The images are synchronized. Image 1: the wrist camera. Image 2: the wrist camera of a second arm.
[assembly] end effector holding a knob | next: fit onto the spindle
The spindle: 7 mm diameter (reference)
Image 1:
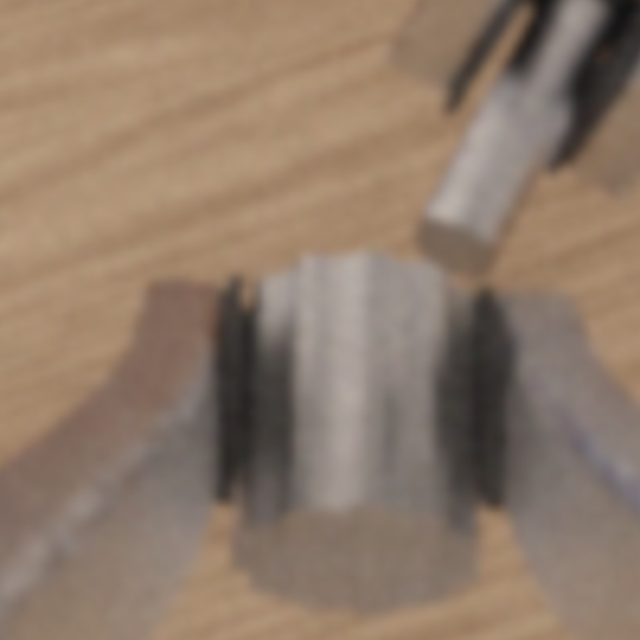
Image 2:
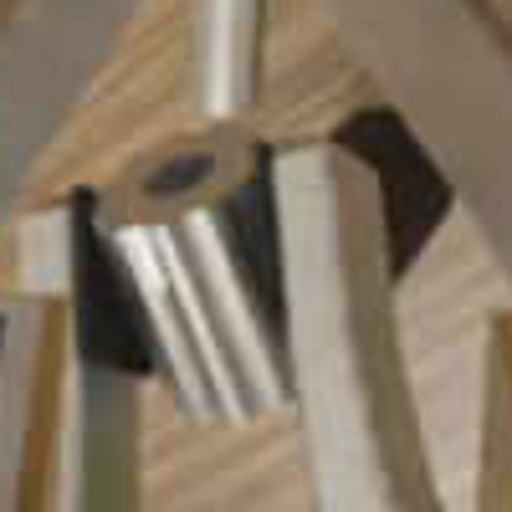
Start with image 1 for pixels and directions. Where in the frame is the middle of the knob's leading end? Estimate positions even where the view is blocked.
(361, 315)
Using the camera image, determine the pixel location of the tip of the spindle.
(454, 249)
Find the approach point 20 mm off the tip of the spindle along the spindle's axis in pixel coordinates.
(349, 451)
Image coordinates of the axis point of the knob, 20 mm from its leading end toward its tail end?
(357, 557)
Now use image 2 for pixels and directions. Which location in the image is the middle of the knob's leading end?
(179, 174)
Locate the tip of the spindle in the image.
(224, 96)
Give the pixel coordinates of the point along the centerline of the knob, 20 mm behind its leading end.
(256, 360)
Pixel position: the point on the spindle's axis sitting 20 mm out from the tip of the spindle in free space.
(216, 292)
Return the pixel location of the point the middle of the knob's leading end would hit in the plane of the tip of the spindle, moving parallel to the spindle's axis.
(182, 89)
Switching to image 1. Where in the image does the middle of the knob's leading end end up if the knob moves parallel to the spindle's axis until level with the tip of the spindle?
(406, 232)
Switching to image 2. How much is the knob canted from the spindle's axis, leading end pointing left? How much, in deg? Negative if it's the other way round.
23
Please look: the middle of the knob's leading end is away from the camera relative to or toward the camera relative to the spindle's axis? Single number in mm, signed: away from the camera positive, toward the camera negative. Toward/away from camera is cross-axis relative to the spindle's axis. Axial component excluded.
1.2
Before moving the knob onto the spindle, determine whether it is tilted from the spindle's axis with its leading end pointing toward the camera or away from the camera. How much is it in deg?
away, 3°
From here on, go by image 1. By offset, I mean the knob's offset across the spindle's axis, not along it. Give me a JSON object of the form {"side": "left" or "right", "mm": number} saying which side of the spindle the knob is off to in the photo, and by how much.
{"side": "left", "mm": 3.9}
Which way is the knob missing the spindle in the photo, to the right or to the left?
It's missing it to the left.
